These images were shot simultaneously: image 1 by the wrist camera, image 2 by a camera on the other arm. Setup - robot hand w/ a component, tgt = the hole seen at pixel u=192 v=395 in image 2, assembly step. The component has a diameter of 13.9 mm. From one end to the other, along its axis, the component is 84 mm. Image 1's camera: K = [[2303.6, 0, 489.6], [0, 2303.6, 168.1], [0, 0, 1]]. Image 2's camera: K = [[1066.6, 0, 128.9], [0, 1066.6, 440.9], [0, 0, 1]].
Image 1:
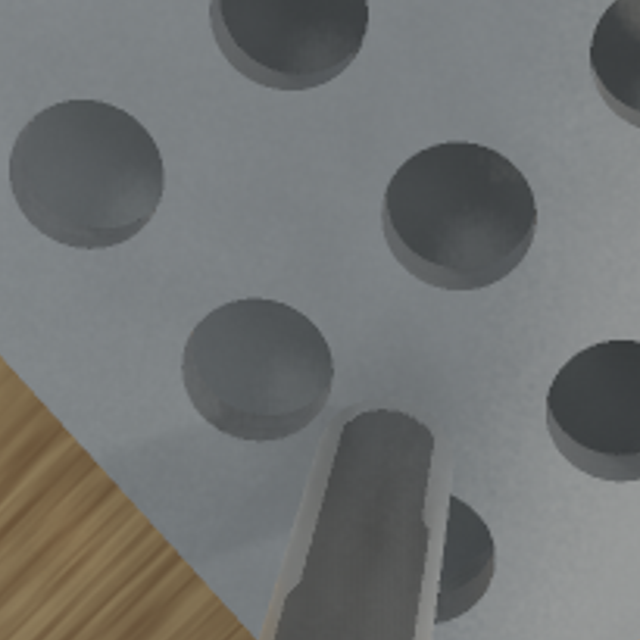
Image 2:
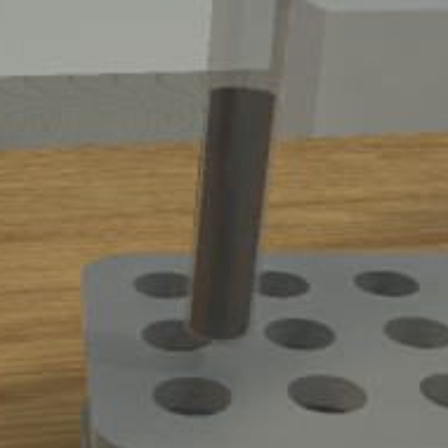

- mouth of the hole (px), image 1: (421, 557)
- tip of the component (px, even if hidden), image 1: (385, 459)
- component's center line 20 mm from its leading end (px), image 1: (369, 532)
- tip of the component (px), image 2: (218, 333)
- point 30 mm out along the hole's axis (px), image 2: (201, 250)
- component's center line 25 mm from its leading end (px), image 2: (230, 212)
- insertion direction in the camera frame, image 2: [-0.02, 0.85, 0.53]
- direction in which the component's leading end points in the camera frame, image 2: [-0.06, 0.87, 0.48]
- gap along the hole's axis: 7.1 mm
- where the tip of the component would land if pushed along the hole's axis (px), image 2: (215, 364)
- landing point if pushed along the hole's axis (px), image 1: (390, 432)

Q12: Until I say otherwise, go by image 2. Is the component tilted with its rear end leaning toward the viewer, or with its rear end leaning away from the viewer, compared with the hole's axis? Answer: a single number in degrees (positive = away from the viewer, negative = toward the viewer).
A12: 3

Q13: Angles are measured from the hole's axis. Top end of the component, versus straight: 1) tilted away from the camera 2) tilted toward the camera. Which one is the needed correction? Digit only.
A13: 2

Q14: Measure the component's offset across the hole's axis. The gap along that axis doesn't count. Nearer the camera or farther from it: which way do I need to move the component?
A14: Nearer the camera.

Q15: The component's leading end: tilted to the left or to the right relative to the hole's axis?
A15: left

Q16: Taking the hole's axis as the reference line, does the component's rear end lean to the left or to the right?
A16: right
